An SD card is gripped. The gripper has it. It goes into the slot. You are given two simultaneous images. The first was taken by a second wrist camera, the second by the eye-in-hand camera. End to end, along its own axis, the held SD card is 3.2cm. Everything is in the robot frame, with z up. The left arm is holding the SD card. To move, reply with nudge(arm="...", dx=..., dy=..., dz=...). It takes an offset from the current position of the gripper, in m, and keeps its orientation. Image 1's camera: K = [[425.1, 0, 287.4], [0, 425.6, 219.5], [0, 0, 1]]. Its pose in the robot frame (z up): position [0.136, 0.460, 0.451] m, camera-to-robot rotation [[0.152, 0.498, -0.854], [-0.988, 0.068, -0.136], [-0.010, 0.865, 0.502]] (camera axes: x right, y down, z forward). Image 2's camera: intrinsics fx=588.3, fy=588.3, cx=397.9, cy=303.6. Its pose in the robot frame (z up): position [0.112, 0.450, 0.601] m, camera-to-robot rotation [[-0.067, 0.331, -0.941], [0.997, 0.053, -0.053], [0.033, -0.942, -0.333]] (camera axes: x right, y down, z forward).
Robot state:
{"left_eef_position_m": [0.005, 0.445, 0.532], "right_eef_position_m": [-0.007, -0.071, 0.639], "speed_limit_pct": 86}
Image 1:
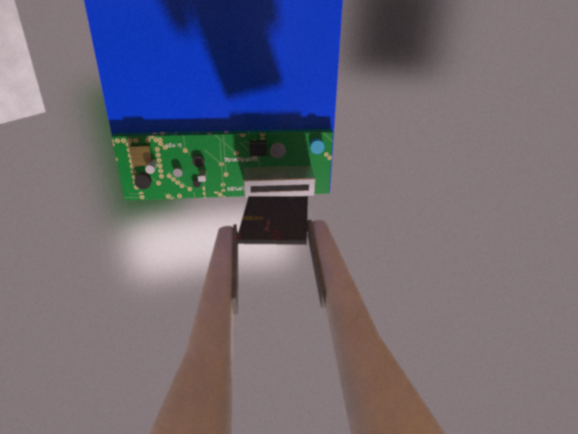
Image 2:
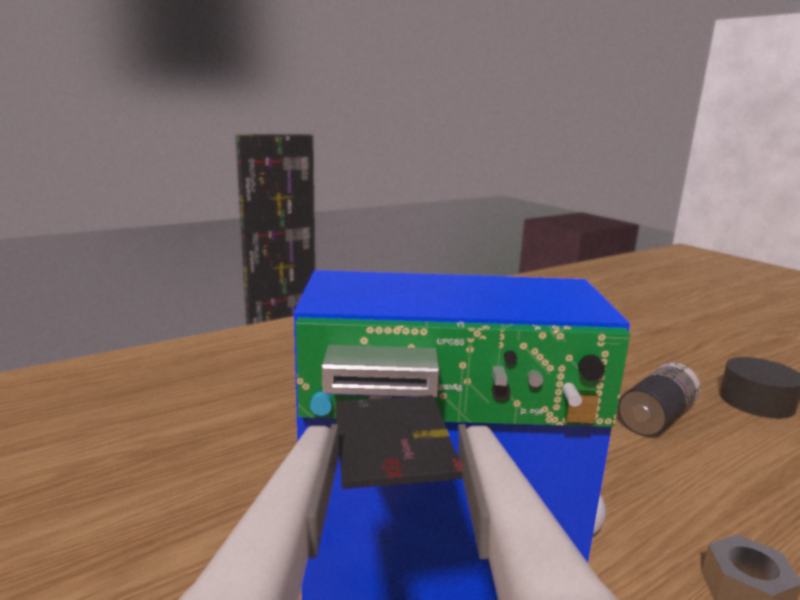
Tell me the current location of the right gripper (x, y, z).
[-0.007, -0.071, 0.639]
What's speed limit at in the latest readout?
86%
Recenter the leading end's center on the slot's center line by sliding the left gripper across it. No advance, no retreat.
nudge(arm="left", dx=0.000, dy=-0.001, dz=0.000)
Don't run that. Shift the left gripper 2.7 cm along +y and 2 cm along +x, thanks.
nudge(arm="left", dx=0.020, dy=0.027, dz=0.000)
